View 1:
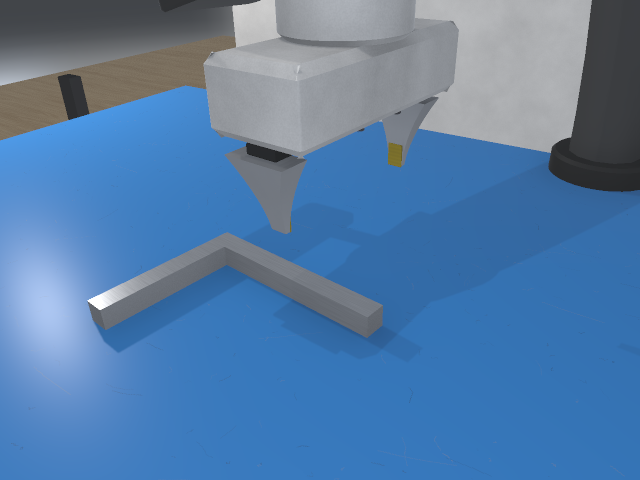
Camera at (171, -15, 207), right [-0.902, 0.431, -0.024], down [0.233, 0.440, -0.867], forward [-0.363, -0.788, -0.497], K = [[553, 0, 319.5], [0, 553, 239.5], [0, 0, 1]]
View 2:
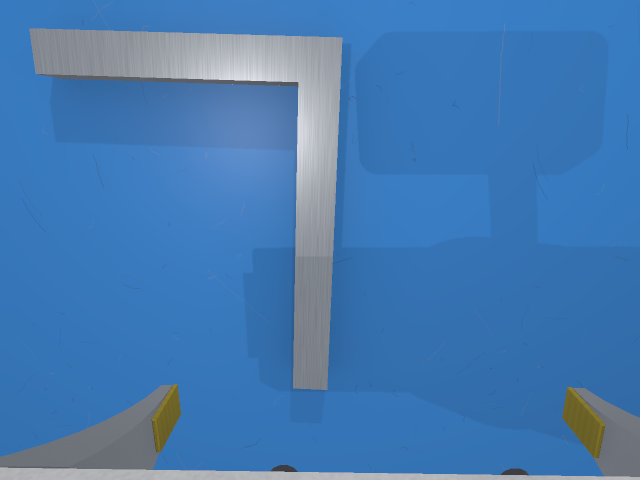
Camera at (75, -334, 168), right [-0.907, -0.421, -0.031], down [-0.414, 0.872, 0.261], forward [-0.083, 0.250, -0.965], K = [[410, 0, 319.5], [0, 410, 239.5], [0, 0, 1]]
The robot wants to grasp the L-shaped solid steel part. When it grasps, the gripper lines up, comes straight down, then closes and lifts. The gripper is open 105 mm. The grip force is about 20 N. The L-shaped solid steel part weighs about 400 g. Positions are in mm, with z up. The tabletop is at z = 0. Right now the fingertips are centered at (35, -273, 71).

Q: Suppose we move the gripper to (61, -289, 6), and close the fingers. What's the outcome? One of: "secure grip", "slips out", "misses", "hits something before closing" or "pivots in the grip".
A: secure grip

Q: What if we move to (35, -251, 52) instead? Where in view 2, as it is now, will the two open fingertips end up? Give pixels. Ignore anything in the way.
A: (177, 414) and (494, 417)
